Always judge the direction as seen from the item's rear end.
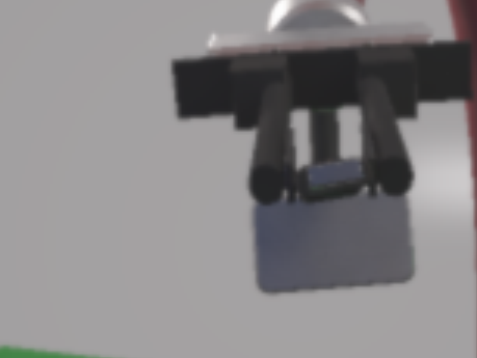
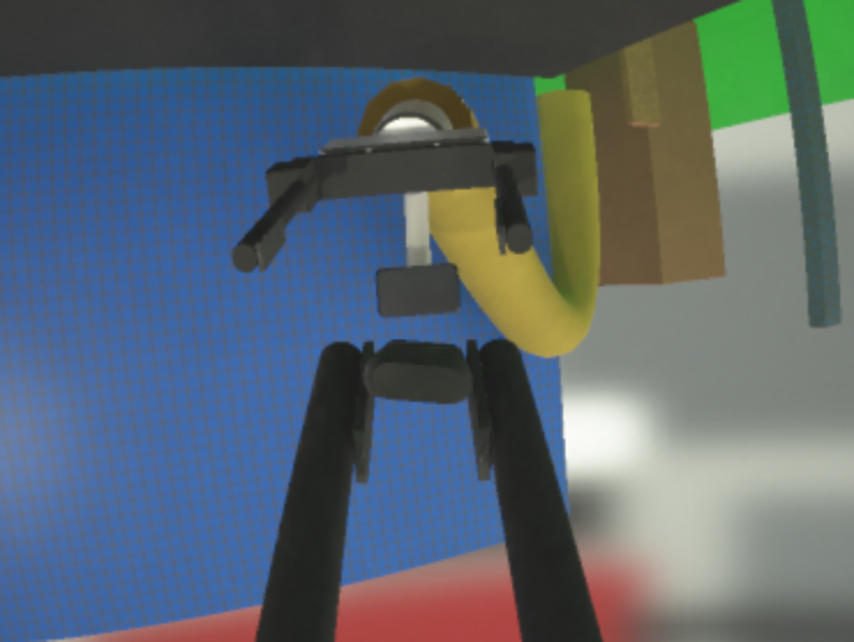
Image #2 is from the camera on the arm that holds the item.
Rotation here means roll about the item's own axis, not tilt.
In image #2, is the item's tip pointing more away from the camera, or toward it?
away

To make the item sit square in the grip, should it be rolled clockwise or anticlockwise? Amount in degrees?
anticlockwise, 6°
